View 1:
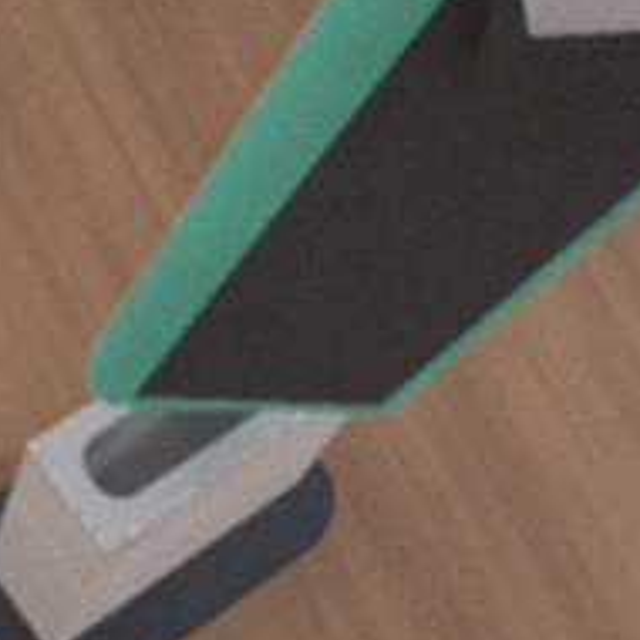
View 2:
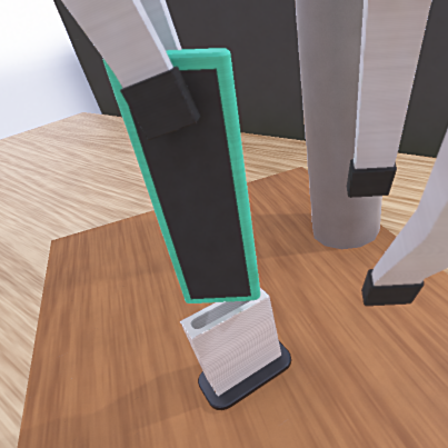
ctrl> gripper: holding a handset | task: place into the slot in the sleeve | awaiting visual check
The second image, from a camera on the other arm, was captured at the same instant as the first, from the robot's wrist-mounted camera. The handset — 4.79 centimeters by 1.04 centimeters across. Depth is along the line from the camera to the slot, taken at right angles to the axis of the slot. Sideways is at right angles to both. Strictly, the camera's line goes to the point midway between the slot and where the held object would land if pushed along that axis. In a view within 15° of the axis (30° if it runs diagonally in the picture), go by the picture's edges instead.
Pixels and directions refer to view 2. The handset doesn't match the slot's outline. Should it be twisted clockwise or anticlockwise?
anticlockwise
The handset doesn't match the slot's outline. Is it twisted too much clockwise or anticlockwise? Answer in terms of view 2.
clockwise
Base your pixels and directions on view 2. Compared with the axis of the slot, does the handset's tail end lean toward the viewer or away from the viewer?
toward
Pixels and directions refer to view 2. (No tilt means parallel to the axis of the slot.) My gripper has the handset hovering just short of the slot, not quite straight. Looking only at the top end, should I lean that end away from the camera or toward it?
Away from the camera.
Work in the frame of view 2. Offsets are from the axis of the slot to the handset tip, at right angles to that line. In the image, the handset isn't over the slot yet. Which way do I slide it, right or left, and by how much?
Left, 0.9 mm
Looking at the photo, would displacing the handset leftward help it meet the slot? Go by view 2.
Yes
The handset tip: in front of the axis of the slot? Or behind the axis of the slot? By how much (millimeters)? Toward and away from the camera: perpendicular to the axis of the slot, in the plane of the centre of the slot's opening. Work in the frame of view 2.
in front, 1.8 mm
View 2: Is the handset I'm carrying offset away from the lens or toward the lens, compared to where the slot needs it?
It's offset toward the lens.
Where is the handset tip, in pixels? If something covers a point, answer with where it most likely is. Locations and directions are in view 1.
(244, 378)
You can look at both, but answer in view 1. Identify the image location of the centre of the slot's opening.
(219, 396)
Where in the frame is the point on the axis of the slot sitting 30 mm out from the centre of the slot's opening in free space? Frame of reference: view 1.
(264, 319)
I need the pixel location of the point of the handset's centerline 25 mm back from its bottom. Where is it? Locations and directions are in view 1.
(300, 319)
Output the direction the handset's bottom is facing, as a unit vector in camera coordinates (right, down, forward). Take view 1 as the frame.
[-0.24, 0.39, 0.89]
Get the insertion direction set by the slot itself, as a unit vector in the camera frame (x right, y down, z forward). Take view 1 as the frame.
[-0.17, 0.43, 0.89]
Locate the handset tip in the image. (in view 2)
(223, 297)
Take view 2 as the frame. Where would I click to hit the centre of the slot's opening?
(225, 308)
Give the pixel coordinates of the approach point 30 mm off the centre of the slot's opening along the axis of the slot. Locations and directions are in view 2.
(214, 273)
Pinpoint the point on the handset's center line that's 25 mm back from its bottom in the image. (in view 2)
(216, 267)
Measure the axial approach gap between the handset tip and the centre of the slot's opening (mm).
11.1 mm
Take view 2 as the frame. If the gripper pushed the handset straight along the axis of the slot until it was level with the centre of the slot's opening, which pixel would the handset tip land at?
(227, 309)
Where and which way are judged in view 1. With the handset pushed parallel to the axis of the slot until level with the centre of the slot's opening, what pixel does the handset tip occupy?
(228, 405)
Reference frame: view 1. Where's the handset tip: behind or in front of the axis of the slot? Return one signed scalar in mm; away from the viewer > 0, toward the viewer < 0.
-0.4
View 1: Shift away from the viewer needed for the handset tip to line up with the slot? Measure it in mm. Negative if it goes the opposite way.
+0.4
